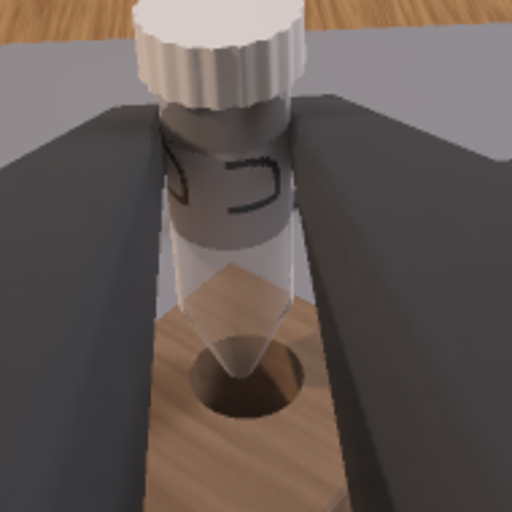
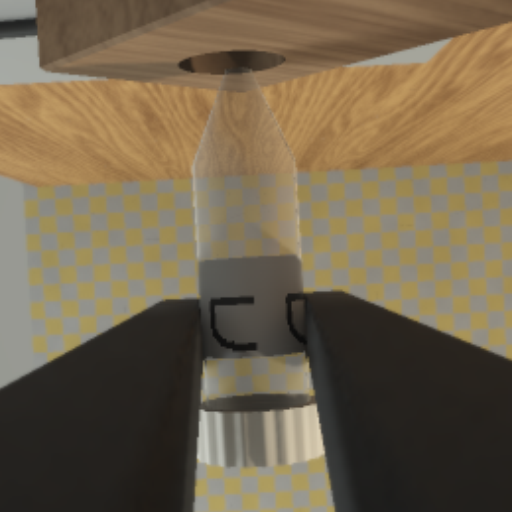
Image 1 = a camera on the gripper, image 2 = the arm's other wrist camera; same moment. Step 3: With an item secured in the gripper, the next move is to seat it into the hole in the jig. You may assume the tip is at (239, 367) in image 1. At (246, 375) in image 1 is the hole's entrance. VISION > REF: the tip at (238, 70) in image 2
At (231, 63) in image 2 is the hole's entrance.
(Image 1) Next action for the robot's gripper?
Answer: Swing the item's tail end 2 degrees farther from the camera, pivoting on its tip. Shift the item 1 mm right. Then guide it straight in.
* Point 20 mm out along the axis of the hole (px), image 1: (241, 267)
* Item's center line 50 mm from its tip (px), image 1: (222, 74)
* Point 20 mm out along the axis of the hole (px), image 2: (238, 192)
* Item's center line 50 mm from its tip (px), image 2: (257, 392)
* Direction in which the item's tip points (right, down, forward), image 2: [-0.06, -1.00, 0.01]
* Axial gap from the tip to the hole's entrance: 1 mm
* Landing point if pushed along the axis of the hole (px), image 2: (237, 63)
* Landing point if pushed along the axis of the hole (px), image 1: (240, 373)
